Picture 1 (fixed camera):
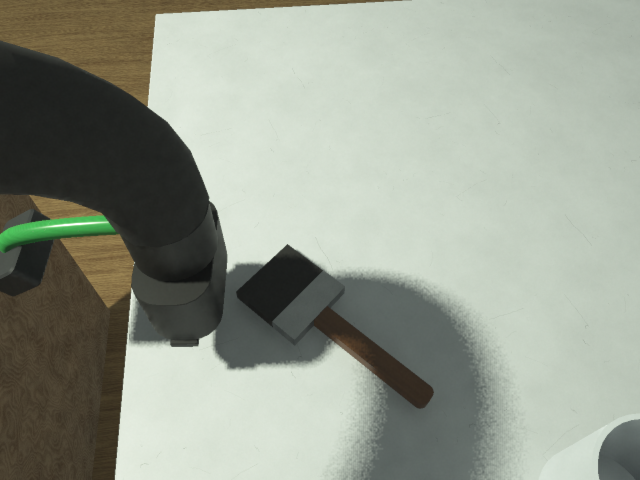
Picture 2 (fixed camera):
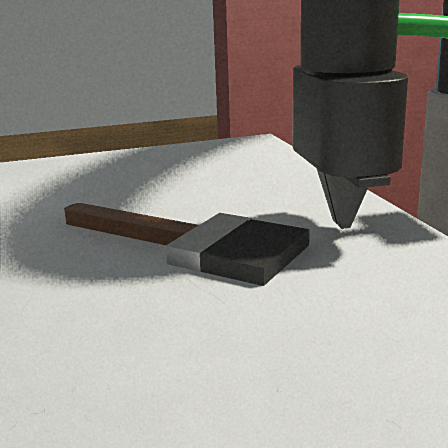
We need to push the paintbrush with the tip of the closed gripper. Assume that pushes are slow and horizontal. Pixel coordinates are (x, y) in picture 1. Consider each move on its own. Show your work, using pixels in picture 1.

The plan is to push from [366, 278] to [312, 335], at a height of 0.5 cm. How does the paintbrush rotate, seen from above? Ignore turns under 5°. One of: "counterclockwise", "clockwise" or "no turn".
Center of mass: [317, 313]
Looking along the push, its line passes 1.1 cm left of the center of mass.
Pushing on the left turns it clockwise.
Answer: clockwise

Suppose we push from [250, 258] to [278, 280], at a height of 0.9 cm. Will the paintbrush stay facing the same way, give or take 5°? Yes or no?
Center of mass: [317, 313]
The line of the push goes through the center of mass.
That leaves almost no lever to turn it.
Answer: Yes

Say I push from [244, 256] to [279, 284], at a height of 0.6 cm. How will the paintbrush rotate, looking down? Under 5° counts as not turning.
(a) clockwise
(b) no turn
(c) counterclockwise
Center of mass: [317, 313]
The line of the push goes through the center of mass.
That leaves almost no lever to turn it.
Answer: b
